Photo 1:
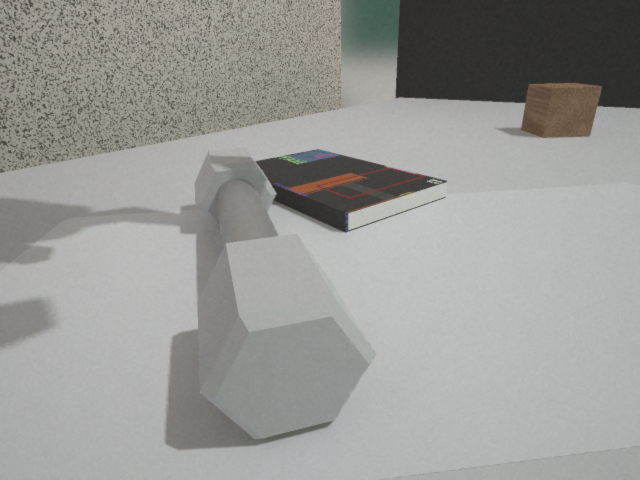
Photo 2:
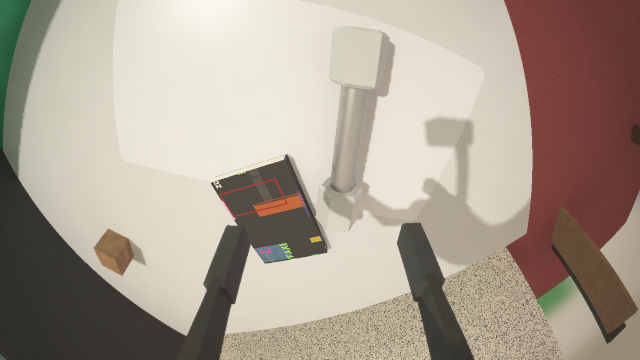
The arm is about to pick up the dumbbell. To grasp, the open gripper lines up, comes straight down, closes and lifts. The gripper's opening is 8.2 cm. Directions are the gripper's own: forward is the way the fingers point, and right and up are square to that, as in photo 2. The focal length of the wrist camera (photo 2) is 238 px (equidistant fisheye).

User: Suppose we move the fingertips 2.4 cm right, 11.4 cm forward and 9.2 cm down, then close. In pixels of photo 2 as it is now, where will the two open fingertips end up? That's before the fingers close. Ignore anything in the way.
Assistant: [308, 221] and [379, 219]

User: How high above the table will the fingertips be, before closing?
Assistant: 1.5 cm

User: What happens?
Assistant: It slips out as the fingers close.
